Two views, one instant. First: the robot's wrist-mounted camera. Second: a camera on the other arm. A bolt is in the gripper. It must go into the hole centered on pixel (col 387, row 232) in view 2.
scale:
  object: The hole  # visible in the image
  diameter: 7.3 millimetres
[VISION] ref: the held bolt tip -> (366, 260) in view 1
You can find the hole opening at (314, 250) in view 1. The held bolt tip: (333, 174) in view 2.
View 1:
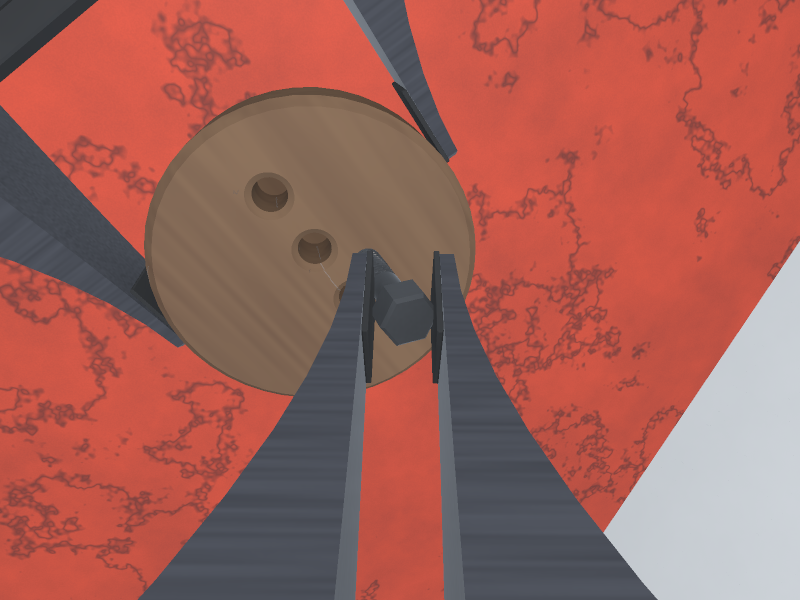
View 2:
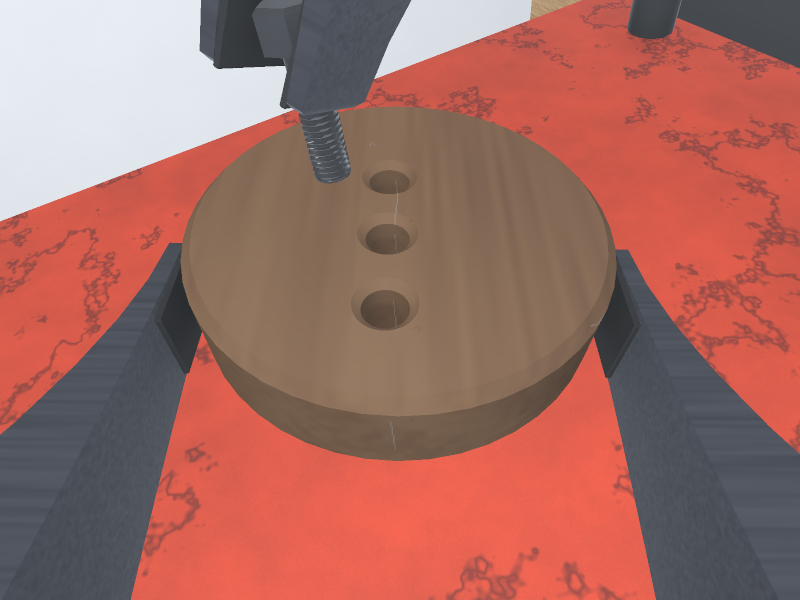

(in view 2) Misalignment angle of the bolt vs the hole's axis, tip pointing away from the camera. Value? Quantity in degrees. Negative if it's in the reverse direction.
-9
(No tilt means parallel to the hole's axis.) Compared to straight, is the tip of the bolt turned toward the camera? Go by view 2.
Yes
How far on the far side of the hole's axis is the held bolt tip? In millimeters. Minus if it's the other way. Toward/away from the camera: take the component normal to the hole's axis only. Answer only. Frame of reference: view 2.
+6.7
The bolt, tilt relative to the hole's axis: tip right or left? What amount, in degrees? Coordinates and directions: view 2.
Right, 8°
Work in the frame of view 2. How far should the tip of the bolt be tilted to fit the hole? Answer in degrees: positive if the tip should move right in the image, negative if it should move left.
-8°
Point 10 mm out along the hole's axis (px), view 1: (315, 269)
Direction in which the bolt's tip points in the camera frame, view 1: [-0.36, -0.47, 0.81]
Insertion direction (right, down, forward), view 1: [-0.16, -0.45, 0.88]
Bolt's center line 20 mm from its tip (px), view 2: (300, 42)
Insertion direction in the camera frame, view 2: [-0.02, 0.64, 0.77]
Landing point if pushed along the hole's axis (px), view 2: (337, 208)
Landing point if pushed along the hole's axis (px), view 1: (363, 248)
